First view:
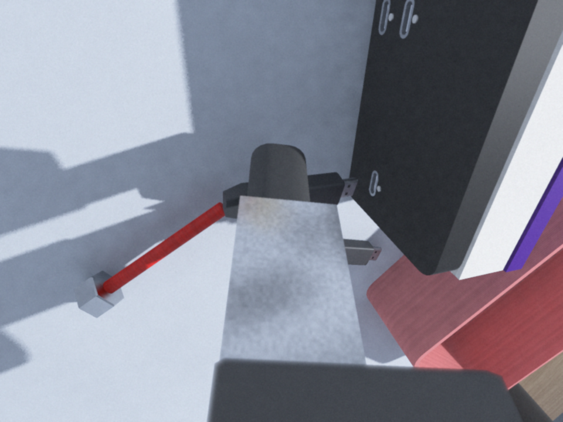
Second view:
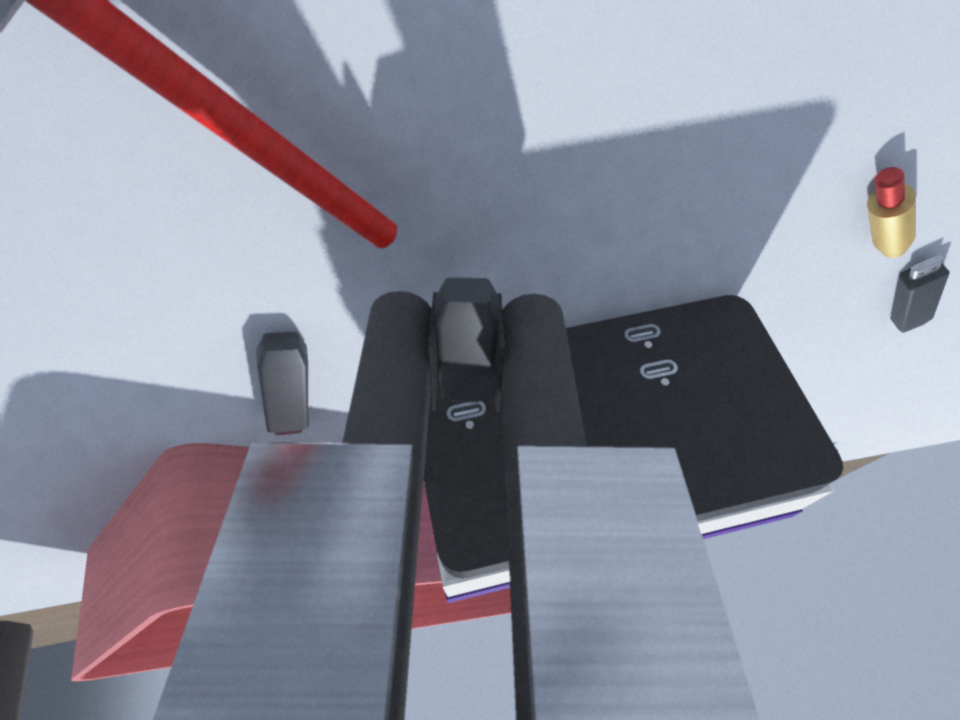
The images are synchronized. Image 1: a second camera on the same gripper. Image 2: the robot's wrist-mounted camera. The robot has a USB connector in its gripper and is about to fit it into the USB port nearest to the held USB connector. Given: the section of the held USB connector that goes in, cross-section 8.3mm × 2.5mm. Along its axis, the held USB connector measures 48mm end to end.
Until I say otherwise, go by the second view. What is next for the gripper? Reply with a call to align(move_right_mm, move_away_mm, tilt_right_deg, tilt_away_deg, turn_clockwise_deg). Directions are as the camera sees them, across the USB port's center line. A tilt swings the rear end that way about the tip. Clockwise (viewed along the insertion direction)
align(-0.1, 0.6, -2, 4, -13)
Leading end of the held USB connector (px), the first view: x=353, y=186
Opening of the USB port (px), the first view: x=373, y=183
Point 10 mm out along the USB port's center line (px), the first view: x=349, y=186
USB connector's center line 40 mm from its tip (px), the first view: x=249, y=201
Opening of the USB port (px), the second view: x=466, y=410
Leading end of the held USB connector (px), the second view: x=465, y=398
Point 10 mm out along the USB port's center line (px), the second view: x=464, y=393
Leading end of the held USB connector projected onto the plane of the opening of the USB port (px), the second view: x=466, y=412
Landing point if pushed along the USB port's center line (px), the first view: x=374, y=184
